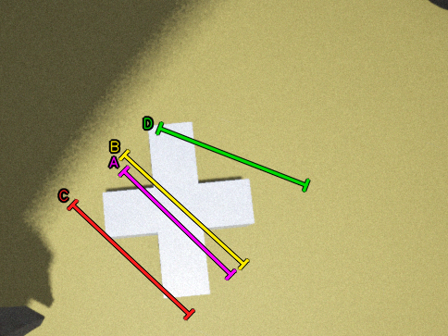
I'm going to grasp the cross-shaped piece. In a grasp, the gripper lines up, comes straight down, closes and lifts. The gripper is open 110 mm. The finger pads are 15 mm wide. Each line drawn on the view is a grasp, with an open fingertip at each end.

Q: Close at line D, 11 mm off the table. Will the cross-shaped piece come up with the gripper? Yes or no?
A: No
